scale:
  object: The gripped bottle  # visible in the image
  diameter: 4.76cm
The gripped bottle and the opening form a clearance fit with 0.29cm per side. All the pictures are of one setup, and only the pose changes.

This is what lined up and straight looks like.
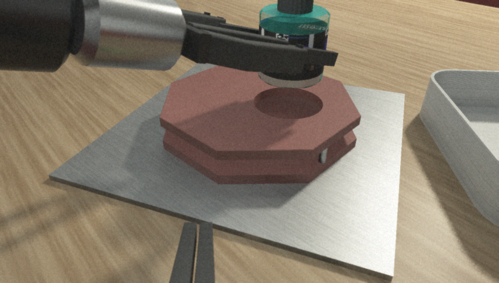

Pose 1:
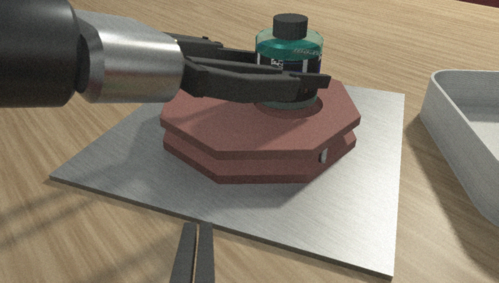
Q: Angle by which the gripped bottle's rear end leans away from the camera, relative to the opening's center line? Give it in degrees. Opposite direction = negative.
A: 0
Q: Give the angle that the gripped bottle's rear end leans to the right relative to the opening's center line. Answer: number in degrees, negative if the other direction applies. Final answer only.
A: 0
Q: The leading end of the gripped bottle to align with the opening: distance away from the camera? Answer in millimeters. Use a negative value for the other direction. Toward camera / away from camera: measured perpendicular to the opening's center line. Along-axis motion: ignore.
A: -0.7
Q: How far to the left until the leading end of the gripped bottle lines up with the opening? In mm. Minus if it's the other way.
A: -2.4
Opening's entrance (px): [288, 102]
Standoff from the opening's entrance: 3.8 mm

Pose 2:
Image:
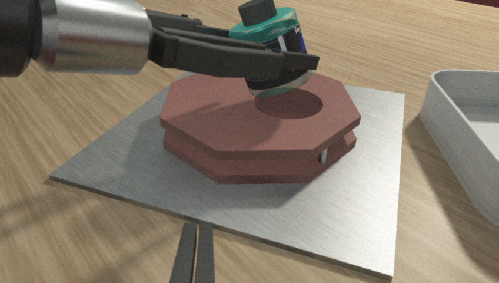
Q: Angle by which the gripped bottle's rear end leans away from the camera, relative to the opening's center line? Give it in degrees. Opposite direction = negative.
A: 2
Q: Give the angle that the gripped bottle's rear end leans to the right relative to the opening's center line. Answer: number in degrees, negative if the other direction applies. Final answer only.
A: -20
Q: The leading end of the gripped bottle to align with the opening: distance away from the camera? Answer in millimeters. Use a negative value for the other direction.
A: 6.6
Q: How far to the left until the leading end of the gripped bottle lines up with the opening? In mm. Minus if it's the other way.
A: -6.1
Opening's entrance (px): [288, 102]
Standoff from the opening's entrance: 18.2 mm

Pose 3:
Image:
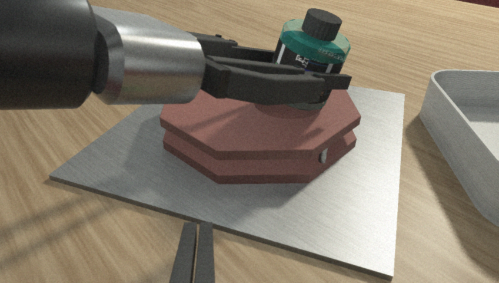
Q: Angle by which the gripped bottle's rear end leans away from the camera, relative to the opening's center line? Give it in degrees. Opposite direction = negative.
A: -3
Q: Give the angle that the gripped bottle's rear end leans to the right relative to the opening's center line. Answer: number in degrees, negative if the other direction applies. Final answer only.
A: 15
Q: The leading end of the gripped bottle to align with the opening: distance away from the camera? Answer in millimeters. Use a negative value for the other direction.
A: 5.1
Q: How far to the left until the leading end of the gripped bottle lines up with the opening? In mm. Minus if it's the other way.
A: 4.7
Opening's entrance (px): [288, 102]
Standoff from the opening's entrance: 10.2 mm

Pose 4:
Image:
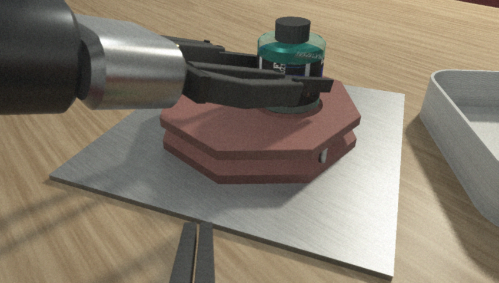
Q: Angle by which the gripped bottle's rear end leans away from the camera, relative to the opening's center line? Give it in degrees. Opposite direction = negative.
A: 0
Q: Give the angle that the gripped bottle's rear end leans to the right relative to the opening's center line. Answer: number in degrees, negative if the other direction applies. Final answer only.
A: 0
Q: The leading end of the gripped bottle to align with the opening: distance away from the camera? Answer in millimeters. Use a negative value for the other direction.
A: 2.4
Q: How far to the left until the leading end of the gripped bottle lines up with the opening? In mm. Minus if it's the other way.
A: -0.7
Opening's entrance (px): [288, 102]
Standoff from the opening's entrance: 2.4 mm

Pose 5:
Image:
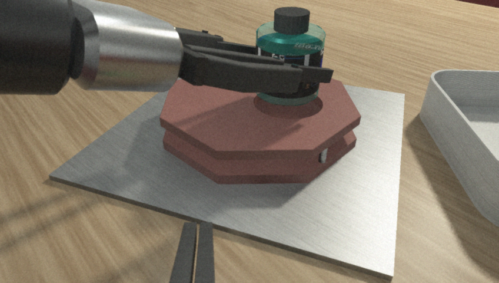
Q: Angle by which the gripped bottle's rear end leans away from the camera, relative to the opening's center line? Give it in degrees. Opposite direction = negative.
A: -1
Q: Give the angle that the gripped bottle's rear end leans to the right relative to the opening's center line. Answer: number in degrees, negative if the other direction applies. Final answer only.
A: 0
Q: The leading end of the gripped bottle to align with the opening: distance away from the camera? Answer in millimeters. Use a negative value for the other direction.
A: 1.7
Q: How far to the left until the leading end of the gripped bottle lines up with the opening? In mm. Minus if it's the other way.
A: -1.9
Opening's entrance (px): [288, 102]
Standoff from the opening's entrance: 8.9 mm

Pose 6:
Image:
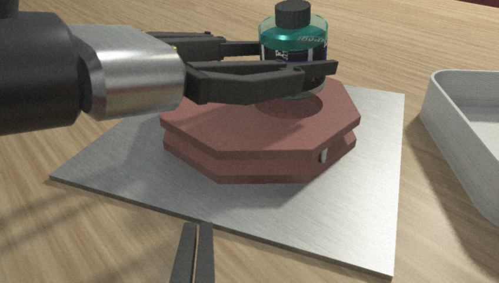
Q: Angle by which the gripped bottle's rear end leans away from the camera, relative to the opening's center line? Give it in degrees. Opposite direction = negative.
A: -5
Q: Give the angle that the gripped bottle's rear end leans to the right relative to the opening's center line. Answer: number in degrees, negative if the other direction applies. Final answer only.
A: -4
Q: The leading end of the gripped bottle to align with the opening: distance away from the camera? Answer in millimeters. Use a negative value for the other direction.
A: -3.2
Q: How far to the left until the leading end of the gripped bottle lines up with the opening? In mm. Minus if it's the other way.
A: 2.8
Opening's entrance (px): [288, 102]
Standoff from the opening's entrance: 13.0 mm
